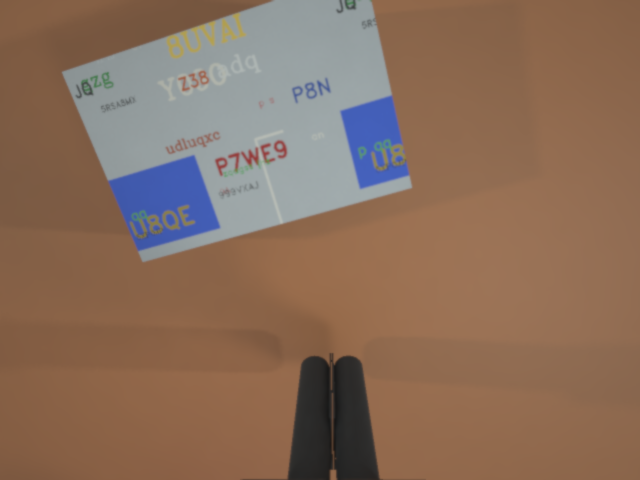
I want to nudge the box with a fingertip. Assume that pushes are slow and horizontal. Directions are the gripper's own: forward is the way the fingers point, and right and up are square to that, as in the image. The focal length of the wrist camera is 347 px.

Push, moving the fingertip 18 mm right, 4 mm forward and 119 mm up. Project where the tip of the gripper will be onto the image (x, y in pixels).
[379, 76]

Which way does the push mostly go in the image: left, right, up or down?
up

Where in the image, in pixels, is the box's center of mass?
[253, 134]

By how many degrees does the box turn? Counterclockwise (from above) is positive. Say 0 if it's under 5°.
40

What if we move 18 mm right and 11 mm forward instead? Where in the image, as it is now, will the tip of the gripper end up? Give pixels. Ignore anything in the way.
[369, 359]

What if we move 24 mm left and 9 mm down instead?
[278, 393]
